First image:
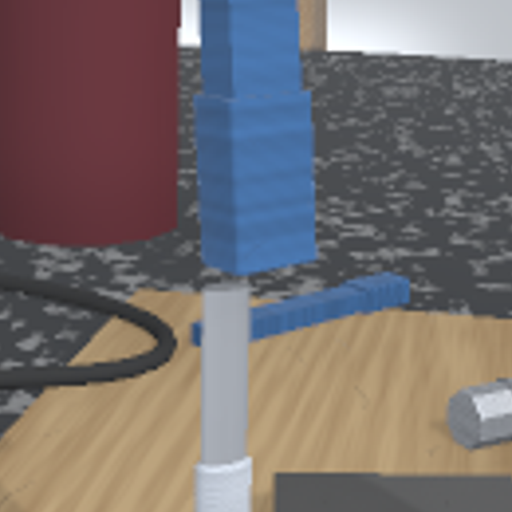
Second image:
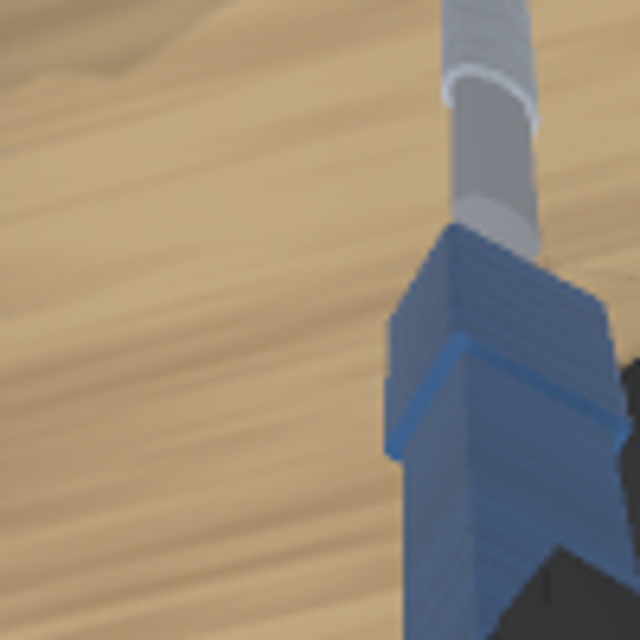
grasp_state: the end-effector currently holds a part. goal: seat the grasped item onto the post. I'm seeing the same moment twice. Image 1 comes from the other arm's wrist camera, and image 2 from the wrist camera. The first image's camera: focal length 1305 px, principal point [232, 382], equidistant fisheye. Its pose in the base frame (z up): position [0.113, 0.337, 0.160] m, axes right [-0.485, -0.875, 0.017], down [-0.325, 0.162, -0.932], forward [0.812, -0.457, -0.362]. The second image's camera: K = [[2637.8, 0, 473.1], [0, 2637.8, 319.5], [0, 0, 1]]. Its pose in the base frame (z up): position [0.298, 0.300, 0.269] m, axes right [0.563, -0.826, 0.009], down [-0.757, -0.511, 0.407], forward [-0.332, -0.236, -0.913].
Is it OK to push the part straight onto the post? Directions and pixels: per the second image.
No. Swing the part's back end 4.4° to the far side, pivoting on its leading end. Roll it 4.4° clockwise, as seen from its back end. Move the part 4.4 mm to the near side. Then guide it straight on.
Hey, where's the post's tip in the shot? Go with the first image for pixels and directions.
[226, 286]
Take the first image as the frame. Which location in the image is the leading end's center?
[259, 263]
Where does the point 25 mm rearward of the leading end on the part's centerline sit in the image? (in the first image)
[250, 57]
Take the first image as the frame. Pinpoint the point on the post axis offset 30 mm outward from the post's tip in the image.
[230, 44]
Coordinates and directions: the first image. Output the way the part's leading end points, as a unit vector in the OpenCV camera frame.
[0.05, 0.95, 0.32]
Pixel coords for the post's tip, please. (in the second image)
[496, 229]
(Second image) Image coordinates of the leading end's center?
[496, 315]
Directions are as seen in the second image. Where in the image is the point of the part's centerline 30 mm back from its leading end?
[513, 506]
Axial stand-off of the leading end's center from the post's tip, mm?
3.6 mm
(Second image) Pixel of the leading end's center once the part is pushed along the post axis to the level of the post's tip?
[495, 292]
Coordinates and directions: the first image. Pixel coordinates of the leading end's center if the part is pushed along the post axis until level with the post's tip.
[258, 291]
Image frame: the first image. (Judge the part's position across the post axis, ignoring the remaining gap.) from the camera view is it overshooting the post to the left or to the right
to the right
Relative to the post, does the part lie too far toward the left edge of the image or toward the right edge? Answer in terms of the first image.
It lies too far toward the right edge.
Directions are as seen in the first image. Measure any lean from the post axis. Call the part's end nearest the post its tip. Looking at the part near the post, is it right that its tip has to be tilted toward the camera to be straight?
No
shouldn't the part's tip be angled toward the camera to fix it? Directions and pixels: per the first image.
no
